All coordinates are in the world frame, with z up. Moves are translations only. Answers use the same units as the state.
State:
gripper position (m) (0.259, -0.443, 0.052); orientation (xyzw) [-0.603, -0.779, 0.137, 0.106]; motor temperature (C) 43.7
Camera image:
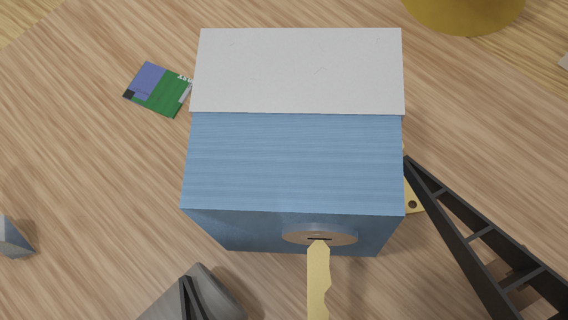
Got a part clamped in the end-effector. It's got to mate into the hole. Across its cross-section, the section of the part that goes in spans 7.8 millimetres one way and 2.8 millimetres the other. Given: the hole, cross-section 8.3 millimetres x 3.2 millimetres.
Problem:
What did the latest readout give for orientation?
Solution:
[-0.603, -0.779, 0.137, 0.106]
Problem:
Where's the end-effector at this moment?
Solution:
(0.259, -0.443, 0.052)
